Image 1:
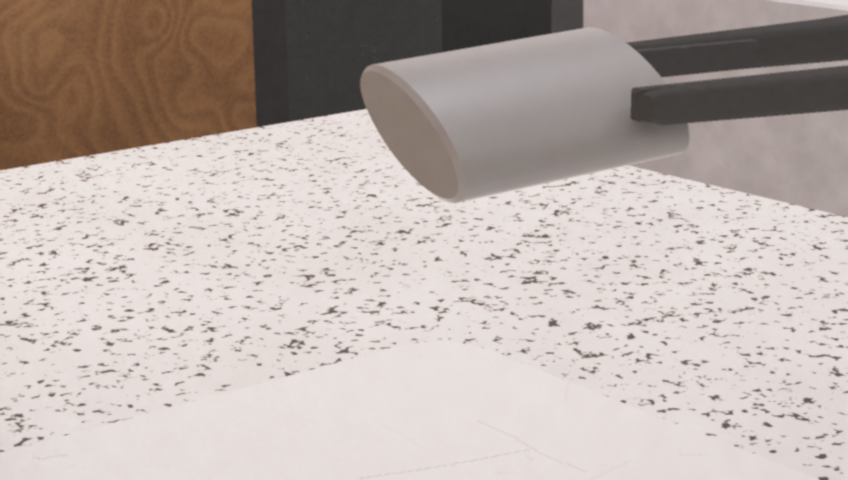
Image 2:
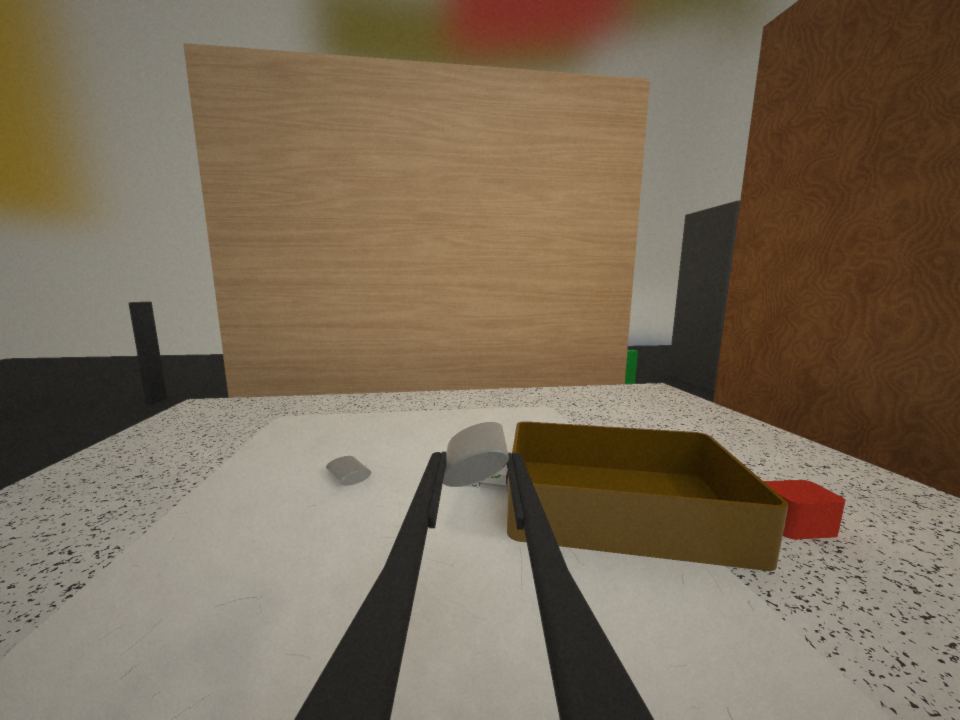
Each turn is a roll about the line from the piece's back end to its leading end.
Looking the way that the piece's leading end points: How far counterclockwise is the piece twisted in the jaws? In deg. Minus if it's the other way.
23
